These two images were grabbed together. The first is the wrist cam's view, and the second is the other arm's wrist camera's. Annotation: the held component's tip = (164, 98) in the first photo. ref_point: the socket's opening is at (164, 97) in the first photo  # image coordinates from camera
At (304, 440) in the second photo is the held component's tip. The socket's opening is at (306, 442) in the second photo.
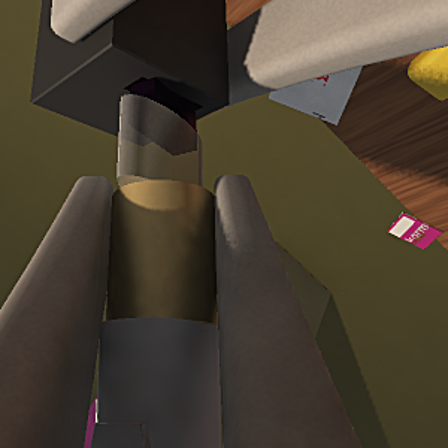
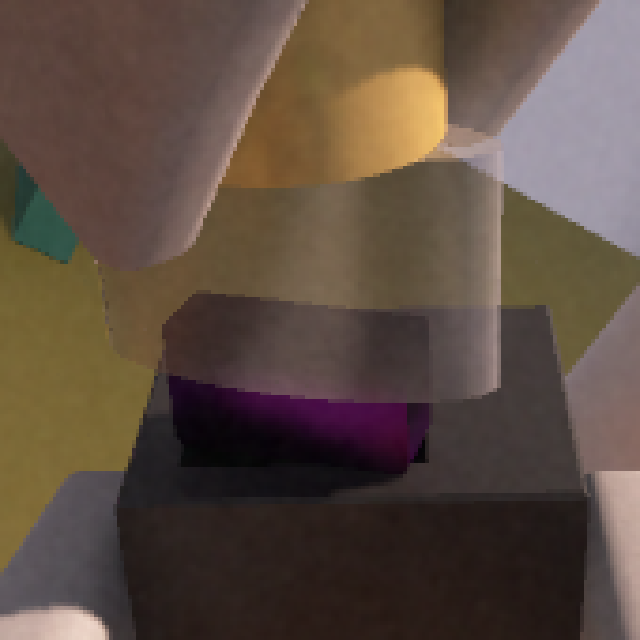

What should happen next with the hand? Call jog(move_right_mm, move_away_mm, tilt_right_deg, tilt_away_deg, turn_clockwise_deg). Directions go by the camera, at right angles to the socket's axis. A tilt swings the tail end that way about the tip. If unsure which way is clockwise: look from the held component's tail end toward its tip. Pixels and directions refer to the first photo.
jog(-0.1, -0.1, 0, 0, -16)

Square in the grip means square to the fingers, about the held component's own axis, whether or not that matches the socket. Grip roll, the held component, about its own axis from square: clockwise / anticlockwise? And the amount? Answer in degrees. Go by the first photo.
28 degrees anticlockwise
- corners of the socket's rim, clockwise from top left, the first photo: (123, 88), (142, 76), (203, 106), (183, 116)
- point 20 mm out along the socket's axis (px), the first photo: (163, 185)
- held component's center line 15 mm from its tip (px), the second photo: (291, 245)
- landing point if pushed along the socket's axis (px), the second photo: (304, 442)
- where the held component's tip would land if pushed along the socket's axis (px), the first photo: (164, 98)
